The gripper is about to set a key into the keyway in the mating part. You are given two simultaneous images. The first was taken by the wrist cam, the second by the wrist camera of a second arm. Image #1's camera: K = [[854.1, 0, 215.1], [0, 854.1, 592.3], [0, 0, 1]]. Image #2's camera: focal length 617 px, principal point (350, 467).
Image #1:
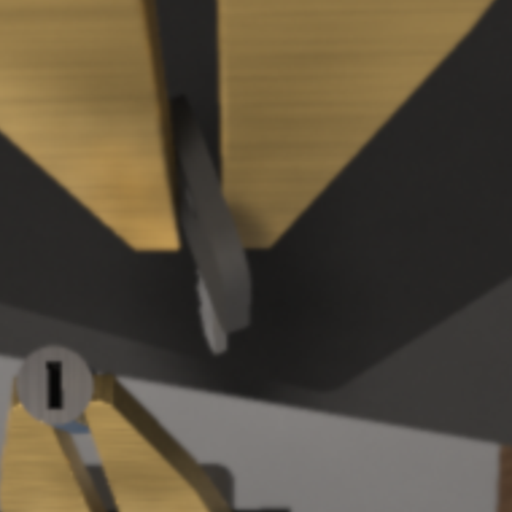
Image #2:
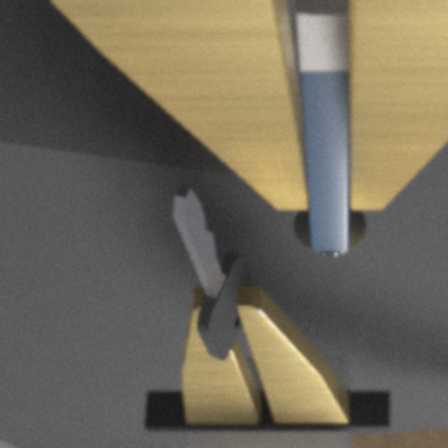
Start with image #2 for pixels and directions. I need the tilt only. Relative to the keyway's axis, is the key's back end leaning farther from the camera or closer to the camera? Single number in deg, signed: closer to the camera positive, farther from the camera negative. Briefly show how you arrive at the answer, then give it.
Tip at (182, 192)
50 mm back along its center line: (229, 315)
If it were straight, that would be at (226, 337)
The difference has a component of 19.8 px farther from the camera
At about 3.06 px/mm, that's 19.8 / 3.06 = 6.5 mm
Its back end leans asin(6.5 / 50) = 7° that way, so its tip points closer to the camera
So: -7
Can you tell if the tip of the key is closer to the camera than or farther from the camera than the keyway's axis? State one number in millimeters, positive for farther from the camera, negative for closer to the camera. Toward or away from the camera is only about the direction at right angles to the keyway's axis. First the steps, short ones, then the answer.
Image #2: tip at (182, 192), keyway at (330, 224)
Image #1: tip at (213, 336), keyway at (54, 385)
Let g be the gap along the axis, d the offset away from image #2's camera, and s the offset to the right in image #2
s ≈ -27.0 mm
In image #2 it looks -6.4 mm out along the axis: 0.69 g - 0.72 d - 0.11 s = -6.4
In image #1 it looks -22.4 mm across the axis (down is positive): -0.93 d + 0.36 s = -22.4
Solving: g = 0.6 mm, d = 13.6 mm
So: +13.6
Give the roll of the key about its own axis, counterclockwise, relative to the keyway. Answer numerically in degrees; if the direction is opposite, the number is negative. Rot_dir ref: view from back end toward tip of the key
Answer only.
+20
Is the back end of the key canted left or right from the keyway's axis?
Right
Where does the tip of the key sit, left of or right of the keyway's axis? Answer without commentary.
Left
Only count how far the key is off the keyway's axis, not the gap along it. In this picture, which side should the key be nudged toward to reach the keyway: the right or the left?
It should be nudged toward the right.
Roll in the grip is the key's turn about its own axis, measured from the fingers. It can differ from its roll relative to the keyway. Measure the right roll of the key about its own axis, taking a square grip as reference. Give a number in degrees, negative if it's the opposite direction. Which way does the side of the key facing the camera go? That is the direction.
-20
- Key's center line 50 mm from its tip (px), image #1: (204, 208)
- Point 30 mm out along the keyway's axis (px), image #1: (14, 361)
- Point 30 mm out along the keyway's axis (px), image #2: (332, 318)
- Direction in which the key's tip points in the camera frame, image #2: [0.00, -0.25, -0.97]
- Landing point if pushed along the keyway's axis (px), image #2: (182, 190)
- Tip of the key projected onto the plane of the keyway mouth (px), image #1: (213, 336)
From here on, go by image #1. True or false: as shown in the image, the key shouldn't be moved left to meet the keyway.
False
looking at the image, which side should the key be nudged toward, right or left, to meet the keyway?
left
